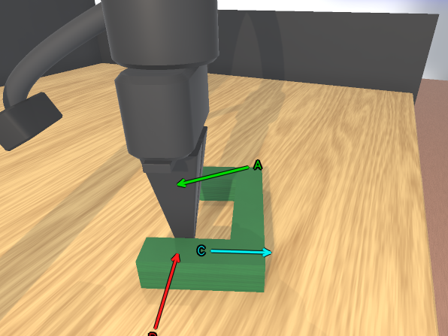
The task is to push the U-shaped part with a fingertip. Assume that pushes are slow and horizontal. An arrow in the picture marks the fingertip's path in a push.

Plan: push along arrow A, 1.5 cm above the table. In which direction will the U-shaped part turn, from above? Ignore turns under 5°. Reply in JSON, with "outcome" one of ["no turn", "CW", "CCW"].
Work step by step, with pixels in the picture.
The push goes from (247, 167) to (178, 184).
In the picture, it goes mostly left.
The center of mass is at (224, 217).
The push's line passes above the center of mass.
Pushing left, above the center of mass, turns it counterclockwise.
Answer: {"outcome": "CCW"}
